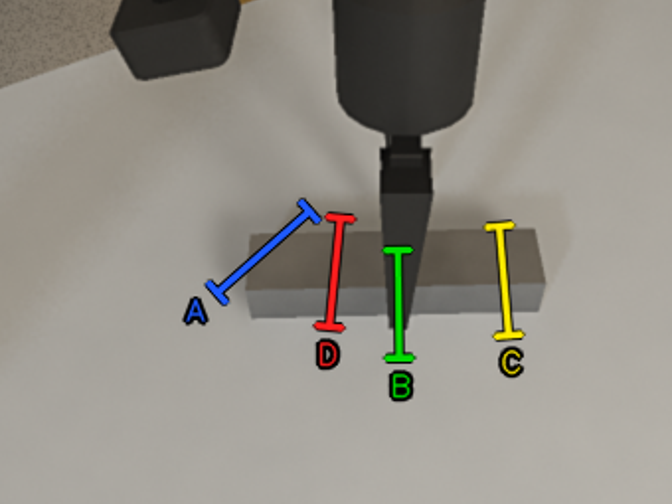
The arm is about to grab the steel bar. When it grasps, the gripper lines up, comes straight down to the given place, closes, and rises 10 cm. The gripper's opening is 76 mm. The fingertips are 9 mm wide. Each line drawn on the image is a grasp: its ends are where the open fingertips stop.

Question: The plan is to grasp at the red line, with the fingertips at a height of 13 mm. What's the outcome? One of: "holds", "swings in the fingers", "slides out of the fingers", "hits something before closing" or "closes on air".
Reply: swings in the fingers
